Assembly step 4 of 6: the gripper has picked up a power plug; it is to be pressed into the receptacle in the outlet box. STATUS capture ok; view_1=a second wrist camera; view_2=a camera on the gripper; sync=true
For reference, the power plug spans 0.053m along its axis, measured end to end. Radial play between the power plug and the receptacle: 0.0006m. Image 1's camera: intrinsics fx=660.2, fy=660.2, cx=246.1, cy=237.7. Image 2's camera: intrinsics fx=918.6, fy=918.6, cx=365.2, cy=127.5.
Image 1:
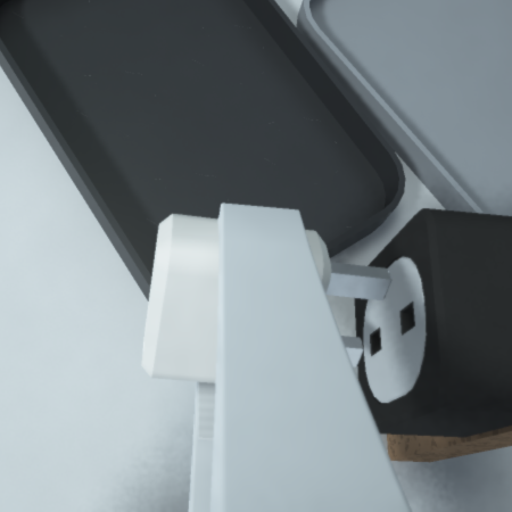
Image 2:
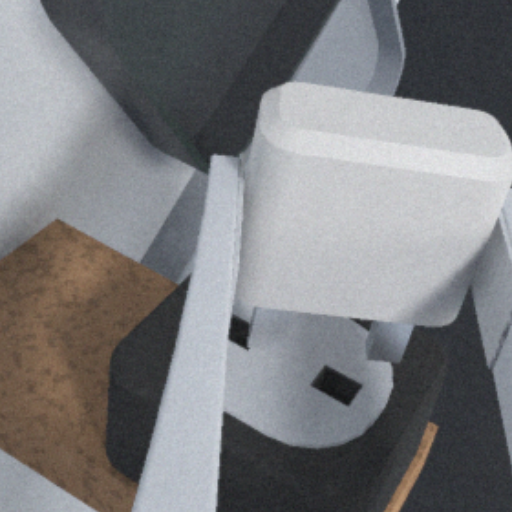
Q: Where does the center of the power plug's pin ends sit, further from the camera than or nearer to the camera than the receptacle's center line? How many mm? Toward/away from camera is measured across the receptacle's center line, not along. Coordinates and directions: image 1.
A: Nearer, 6 mm
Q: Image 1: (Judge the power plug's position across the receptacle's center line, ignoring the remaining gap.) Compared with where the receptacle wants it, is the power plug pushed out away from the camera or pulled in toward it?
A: Pulled in
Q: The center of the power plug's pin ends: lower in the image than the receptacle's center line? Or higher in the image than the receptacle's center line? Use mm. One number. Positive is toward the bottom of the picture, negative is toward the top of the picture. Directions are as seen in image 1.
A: -2
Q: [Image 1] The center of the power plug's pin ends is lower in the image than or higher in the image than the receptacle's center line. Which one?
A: Higher
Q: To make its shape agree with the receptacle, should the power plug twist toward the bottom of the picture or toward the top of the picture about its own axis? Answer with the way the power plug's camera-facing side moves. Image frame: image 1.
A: Down
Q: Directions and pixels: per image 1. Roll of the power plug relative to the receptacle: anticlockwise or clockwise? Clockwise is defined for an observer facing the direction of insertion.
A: Anticlockwise
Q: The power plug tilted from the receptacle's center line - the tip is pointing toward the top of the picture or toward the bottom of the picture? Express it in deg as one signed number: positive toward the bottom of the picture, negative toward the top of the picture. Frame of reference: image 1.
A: 2
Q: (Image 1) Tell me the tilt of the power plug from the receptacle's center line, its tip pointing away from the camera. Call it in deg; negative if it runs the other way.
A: 1
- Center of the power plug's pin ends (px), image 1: (372, 319)
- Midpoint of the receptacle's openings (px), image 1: (390, 330)
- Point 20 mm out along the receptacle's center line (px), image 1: (311, 325)
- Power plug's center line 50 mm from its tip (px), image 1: (162, 298)
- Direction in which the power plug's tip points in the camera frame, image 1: [0.98, 0.12, 0.16]
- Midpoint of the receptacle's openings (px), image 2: (286, 357)
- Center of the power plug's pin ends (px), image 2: (323, 348)
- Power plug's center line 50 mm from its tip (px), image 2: (389, 133)
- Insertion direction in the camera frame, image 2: [-0.19, 0.80, 0.57]
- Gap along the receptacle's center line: 7 mm
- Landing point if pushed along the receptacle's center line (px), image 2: (317, 372)
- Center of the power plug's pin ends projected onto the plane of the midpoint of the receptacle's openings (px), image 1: (400, 321)
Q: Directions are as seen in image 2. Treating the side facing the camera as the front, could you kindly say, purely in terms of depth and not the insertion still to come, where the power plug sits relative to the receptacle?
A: In front of it
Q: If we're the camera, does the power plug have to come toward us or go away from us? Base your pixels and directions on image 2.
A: away from us
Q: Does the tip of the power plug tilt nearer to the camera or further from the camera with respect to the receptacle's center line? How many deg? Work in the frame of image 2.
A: Nearer, 1 deg
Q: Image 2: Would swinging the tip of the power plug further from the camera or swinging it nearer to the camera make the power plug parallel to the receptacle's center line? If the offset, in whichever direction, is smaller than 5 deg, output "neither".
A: neither
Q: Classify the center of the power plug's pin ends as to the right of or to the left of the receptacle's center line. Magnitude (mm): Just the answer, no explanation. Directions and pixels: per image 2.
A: Right, 6 mm
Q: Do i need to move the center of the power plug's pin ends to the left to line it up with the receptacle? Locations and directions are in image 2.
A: Yes
